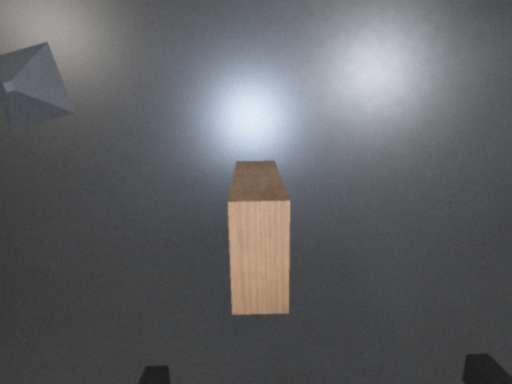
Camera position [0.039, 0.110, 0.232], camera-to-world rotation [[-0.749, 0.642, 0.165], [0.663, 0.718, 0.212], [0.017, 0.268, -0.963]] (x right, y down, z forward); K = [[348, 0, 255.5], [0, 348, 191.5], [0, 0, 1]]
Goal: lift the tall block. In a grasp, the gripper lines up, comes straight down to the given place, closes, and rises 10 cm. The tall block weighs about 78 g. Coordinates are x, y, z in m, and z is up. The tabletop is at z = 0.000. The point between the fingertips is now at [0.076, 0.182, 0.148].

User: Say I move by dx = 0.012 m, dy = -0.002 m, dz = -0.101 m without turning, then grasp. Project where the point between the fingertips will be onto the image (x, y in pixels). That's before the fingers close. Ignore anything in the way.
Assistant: [265, 247]

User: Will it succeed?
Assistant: Yes

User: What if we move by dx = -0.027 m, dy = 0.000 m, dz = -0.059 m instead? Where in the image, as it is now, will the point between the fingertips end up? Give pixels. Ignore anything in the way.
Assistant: [339, 236]

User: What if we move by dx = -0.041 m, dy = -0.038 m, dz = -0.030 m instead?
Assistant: [325, 164]
